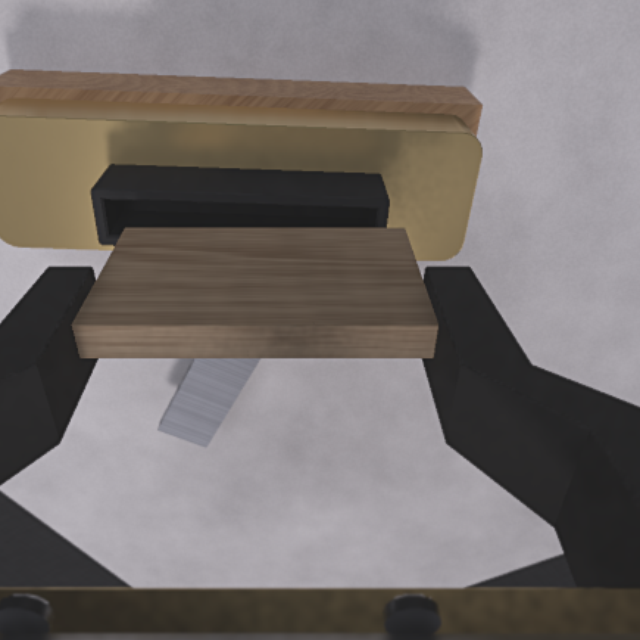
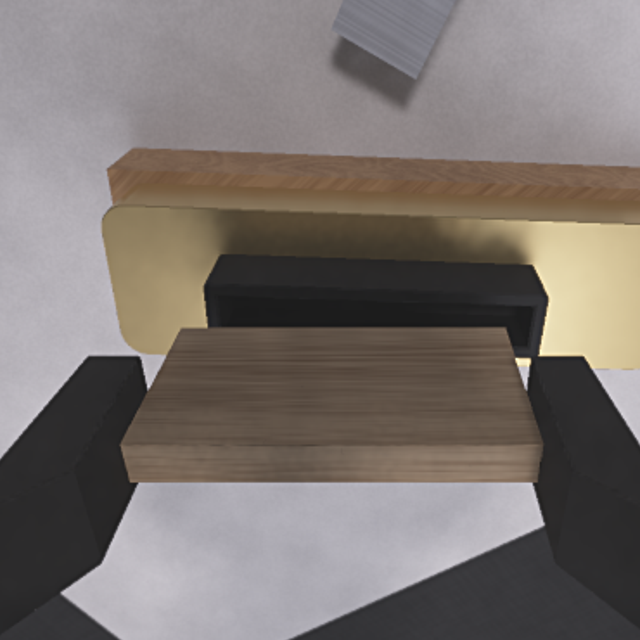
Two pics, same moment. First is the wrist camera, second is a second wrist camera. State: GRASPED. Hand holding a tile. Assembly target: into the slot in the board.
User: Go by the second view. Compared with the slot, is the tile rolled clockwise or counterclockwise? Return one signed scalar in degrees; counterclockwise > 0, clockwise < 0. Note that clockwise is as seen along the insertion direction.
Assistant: +2
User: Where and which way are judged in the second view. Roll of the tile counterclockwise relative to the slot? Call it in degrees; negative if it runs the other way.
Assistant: +2
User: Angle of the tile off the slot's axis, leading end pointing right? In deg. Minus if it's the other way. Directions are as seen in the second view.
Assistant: 0
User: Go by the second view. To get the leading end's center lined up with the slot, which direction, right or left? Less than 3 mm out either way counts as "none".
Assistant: right
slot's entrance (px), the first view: (241, 222)
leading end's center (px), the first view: (265, 241)
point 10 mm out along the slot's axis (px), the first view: (237, 242)
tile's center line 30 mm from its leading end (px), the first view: (258, 316)
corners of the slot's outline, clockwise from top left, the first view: (102, 200), (377, 209), (373, 244), (108, 236)
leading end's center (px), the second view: (343, 343)
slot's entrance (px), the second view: (376, 323)
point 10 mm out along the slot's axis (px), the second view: (375, 346)
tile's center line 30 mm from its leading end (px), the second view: (335, 432)
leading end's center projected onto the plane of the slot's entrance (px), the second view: (345, 321)
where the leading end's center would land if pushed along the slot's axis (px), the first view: (267, 224)
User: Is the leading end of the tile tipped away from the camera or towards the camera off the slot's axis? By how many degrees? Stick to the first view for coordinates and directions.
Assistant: 0°
